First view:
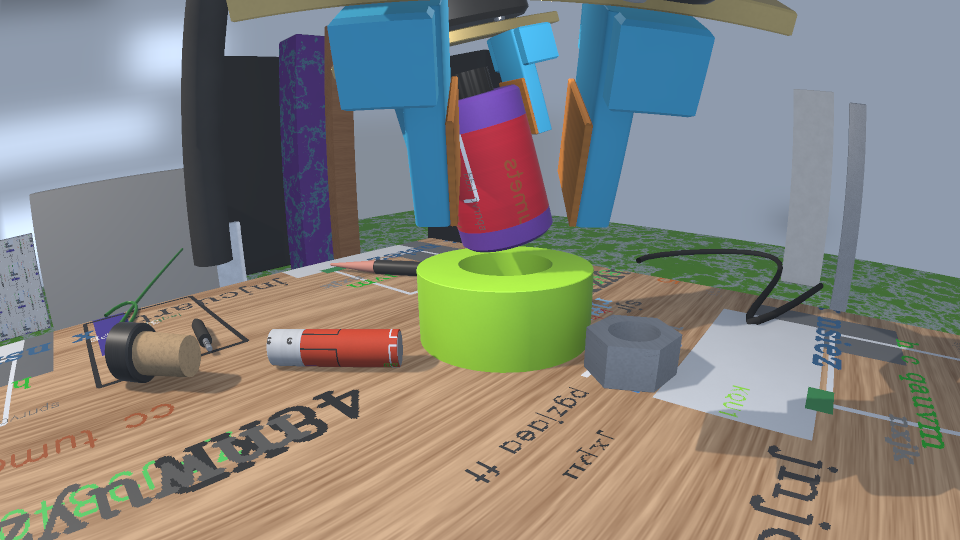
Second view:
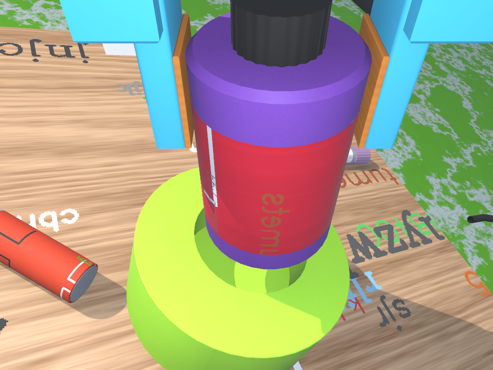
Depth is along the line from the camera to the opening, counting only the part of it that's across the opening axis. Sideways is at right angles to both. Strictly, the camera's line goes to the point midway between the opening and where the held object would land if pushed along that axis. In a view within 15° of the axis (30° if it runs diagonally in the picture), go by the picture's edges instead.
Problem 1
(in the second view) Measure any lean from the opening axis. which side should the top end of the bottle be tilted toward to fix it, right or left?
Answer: right
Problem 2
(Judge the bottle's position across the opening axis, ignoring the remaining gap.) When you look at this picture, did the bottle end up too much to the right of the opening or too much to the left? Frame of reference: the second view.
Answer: right
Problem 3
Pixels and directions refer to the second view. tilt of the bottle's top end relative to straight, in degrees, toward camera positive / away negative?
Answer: +7.3°
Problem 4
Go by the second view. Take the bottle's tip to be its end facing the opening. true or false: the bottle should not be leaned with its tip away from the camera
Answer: true
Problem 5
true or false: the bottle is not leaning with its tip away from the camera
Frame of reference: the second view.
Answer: false
